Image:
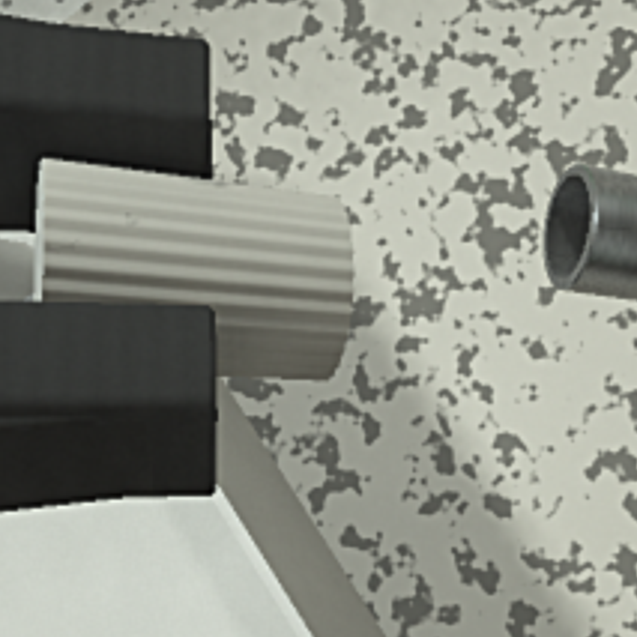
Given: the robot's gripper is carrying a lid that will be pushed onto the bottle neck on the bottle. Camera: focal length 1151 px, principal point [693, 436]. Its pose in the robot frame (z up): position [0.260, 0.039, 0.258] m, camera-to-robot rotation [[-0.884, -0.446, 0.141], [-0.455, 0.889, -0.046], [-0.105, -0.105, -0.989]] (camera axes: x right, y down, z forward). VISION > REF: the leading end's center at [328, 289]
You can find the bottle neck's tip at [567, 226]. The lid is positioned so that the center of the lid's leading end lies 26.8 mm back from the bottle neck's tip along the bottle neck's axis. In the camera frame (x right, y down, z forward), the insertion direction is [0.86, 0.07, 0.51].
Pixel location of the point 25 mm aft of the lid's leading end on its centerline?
[62, 265]
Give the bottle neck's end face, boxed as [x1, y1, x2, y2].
[541, 162, 595, 289]
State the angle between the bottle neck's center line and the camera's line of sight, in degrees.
67°
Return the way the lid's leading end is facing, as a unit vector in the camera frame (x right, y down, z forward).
[0.85, 0.02, 0.53]
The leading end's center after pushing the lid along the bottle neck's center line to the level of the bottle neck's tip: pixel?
[558, 318]
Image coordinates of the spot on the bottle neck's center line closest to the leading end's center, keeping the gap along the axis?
[337, 186]
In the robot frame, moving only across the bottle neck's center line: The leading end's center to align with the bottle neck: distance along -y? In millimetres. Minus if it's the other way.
10.2
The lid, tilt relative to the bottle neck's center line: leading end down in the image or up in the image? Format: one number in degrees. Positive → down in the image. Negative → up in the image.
-2
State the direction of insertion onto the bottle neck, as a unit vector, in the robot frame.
[-0.71, -0.35, -0.60]
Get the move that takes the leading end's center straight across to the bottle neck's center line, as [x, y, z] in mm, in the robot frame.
[3.8, -10.2, 1.5]
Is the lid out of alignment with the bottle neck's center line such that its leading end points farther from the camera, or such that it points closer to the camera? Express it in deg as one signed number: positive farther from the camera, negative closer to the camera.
1
